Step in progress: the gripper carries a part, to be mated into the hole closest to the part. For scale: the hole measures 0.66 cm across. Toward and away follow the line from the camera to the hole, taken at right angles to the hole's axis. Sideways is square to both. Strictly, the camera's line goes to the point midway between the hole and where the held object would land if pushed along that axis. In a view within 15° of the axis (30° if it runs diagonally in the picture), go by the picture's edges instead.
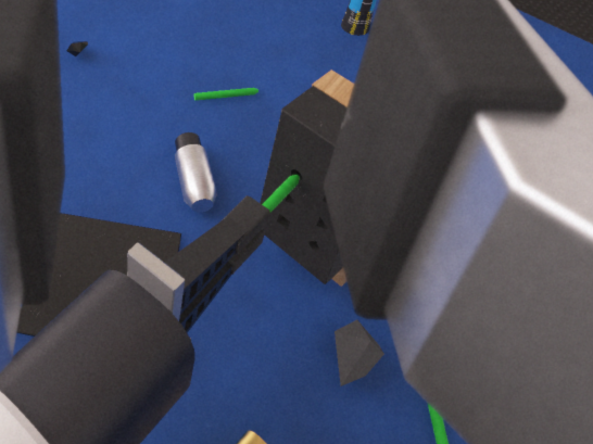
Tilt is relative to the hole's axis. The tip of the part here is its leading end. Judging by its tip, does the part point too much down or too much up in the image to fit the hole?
up
